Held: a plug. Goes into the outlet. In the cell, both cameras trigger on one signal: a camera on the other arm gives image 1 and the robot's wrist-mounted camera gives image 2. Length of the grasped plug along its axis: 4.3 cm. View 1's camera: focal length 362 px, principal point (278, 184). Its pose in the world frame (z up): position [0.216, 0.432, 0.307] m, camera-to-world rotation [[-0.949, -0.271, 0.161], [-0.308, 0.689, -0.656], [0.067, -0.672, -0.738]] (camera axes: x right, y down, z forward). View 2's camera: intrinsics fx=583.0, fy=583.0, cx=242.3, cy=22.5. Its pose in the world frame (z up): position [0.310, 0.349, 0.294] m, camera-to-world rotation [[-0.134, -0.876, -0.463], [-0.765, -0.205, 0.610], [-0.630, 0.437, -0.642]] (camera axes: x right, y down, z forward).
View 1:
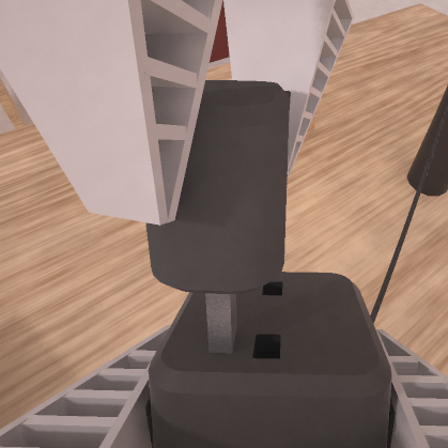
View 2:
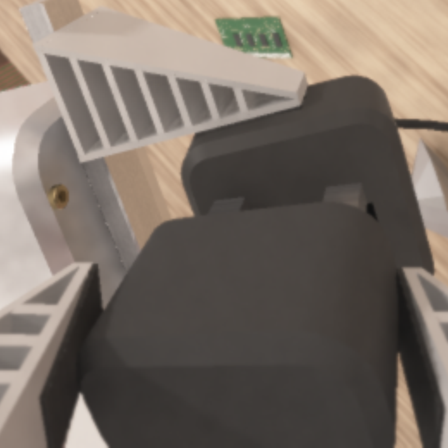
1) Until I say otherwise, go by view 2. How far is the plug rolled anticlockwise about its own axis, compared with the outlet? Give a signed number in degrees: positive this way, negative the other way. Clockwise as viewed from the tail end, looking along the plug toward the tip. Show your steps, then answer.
Across its tip, its midline runs from (218, 207) to (364, 190)
Matched to the outlet, that would run from (218, 207) to (364, 191)
So it's rolled about 0°
Answer: 0
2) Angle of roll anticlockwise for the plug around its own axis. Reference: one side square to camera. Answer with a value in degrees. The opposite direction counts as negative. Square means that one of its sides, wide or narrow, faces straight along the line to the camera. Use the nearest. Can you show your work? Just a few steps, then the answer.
Across its tip, its midline runs from (218, 207) to (364, 190)
Square to the camera, that would run from (216, 173) to (363, 227)
So it's rolled about 32° anticlockwise
Answer: 32
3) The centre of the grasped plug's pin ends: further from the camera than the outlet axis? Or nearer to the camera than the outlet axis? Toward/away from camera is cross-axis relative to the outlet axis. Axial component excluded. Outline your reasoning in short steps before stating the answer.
View 2: tip at (288, 199), outlet at (300, 228)
View 1: tip at (232, 301), outlet at (270, 312)
Let g be the gap along the axis, d the offset away from view 2's camera, and s the offset to the right in view 2
s ≈ -2.5 mm
In view 2 it looks -4.8 mm out along the axis: 0.57 g + 0.82 d + 0.02 s = -4.8
In view 1 it looks 2.3 mm out along the axis: 0.86 g - 0.18 d + 0.47 s = 2.3
Solving: g = 2.5 mm, d = -7.5 mm
Answer: Nearer
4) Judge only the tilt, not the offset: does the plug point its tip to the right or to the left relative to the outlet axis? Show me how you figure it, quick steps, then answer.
Tip at (288, 199)
30 mm back along its center line: (246, 330)
If it were straight, that would be at (280, 322)
The difference has a component of 33.8 px to the left
At about 7.37 px/mm, that's 33.8 / 7.37 = 4.6 mm
Its tail end leans asin(4.6 / 30) = 9° that way, so its tip points to the right
Answer: Right
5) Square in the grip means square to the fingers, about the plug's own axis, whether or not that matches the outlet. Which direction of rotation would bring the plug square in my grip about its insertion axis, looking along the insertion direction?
Clockwise
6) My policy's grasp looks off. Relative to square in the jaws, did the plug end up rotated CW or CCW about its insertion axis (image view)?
CCW
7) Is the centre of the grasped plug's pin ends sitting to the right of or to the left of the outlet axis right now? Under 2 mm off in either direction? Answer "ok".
Left
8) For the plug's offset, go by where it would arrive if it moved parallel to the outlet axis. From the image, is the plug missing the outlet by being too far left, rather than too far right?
Yes
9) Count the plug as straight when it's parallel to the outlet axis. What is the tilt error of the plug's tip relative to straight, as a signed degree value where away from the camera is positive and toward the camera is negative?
-4°
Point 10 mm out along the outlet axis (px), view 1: (270, 268)
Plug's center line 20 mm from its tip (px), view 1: (230, 215)
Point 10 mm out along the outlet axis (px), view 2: (299, 262)
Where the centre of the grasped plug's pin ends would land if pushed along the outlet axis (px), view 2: (288, 192)
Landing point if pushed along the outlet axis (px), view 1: (232, 312)
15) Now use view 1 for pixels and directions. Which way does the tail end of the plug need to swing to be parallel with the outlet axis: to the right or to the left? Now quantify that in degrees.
0 deg
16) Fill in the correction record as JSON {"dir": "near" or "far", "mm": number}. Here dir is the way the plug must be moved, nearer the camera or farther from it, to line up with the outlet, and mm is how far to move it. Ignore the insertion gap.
{"dir": "near", "mm": 0.8}
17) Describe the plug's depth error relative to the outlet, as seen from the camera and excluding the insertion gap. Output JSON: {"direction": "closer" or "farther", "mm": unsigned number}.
{"direction": "farther", "mm": 0.8}
